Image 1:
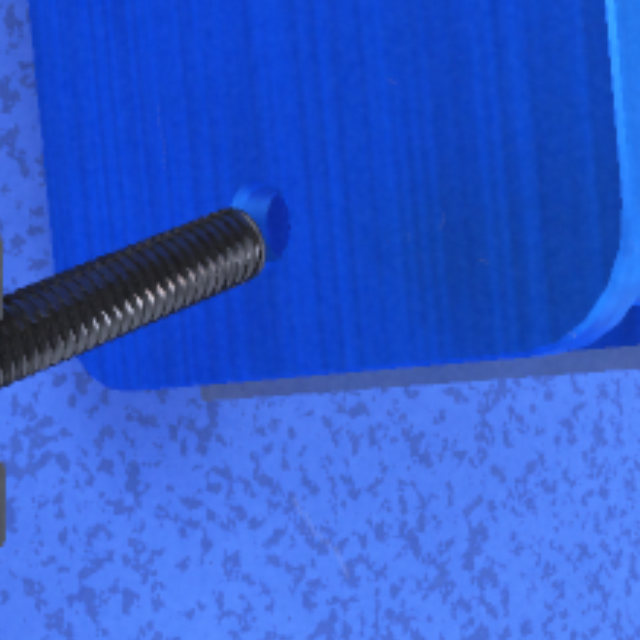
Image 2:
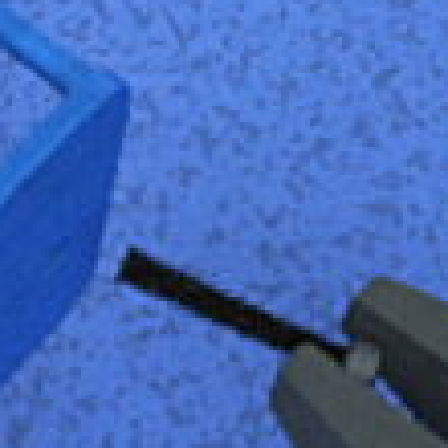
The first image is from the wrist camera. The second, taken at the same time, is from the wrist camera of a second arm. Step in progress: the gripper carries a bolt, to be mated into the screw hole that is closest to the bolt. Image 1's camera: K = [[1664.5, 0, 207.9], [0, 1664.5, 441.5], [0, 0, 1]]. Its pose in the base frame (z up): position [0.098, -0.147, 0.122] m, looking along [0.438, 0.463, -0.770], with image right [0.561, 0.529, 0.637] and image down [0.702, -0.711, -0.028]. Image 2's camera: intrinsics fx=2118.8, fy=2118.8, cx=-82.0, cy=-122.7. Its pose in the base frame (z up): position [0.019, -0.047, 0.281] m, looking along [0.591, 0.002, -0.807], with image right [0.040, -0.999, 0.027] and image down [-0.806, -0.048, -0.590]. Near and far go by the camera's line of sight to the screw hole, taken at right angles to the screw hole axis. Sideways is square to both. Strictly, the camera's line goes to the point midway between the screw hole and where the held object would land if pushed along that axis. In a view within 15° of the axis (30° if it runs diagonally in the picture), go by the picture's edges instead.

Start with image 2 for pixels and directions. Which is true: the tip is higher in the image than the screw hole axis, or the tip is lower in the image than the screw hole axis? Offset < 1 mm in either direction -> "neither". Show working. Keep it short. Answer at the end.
Tip at [122, 262], screw hole at [54, 257]
Gap along the axis ≈ 9.1 mm
Pushed straight in, it lands at [69, 220]
Its miss has a component of 38.8 px up in the image
Scale that way ≈ 7.44 px/mm
Offset = 38.8 / 7.44 = 5.2 mm
Final answer: Higher
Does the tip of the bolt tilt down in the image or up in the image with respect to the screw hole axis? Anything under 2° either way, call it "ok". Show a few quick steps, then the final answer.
Tip at [122, 262]
30 mm back along its center line: [336, 360]
If it were straight, that would be at [306, 410]
The difference has a component of 58.2 px up in the image
At about 7.85 px/mm, that's 58.2 / 7.85 = 7.4 mm
Its tail end leans asin(7.4 / 30) = 14° that way, so its tip points down in the image
Final answer: Down
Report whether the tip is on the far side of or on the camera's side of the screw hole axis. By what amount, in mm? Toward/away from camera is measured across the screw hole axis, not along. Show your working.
Image 2: tip at [122, 262], screw hole at [54, 257]
Image 1: tip at [240, 243], screw hole at [258, 225]
Let g be the gap along the axis, d the offset away from image 2's camera, and s the offset downward in image 2
s ≈ -5.2 mm
In image 2 it looks 7.4 mm out along the axis: 0.97 g + 0.23 d = 7.4
In image 1 it looks 1.3 mm across the axis (down is positive): 0.5 d - 0.86 s = 1.3
Solving: g = 9.1 mm, d = -6.3 mm
Final answer: Camera's side, 6.3 mm
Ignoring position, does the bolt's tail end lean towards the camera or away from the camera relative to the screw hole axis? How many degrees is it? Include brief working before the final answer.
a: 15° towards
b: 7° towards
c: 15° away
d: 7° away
If it were straight, the bolt would be seen about 78° from end-on
It's seen about 85° from end-on
Its tail end leans 85 - 78 = 7° away from the camera, so its tip points towards the camera
Final answer: d
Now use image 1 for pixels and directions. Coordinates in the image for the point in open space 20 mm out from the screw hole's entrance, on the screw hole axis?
[62, 229]
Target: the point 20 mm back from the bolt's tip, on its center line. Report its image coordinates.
[38, 326]
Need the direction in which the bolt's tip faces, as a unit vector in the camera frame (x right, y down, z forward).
[0.71, -0.36, 0.60]
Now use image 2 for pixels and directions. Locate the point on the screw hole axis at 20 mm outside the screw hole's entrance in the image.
[169, 351]
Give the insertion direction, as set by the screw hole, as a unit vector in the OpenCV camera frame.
[-0.74, -0.55, 0.38]
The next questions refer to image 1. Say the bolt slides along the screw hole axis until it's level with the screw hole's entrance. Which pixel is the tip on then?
[326, 240]
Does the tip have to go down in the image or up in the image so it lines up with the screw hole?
Up
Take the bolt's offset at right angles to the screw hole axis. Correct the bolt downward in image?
No
